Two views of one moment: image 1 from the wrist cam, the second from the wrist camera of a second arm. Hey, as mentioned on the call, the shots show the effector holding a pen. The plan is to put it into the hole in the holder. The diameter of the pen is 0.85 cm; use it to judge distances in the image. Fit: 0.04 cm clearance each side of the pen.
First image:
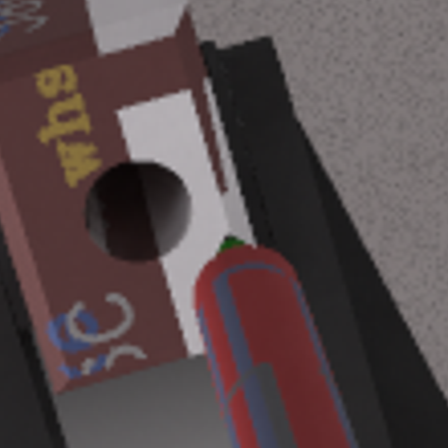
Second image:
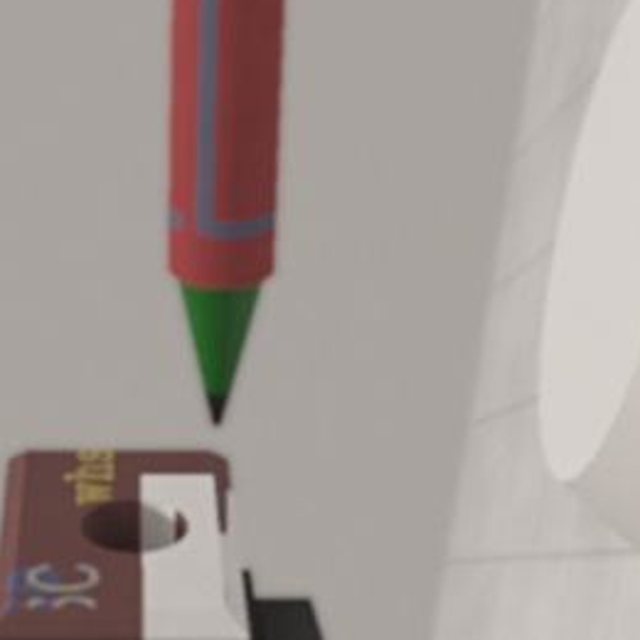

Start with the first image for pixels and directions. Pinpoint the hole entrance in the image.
(138, 211)
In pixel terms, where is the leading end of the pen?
(228, 239)
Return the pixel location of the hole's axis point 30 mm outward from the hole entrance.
(169, 342)
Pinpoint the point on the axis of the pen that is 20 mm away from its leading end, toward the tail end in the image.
(255, 324)
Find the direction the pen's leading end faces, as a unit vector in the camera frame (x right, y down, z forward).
[-0.15, -0.41, 0.90]
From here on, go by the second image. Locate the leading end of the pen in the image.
(216, 424)
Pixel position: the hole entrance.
(134, 525)
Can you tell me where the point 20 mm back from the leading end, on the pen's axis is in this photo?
(223, 190)
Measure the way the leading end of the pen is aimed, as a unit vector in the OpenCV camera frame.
[0.00, 0.90, 0.44]
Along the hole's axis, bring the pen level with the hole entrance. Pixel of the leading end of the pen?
(214, 530)
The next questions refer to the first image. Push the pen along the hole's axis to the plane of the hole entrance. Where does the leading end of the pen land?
(216, 199)
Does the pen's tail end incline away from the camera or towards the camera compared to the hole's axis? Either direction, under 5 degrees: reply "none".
none
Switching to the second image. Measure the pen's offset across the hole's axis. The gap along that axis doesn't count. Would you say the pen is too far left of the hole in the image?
No
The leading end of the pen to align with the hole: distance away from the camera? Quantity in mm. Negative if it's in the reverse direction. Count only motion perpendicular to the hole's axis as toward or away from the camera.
1
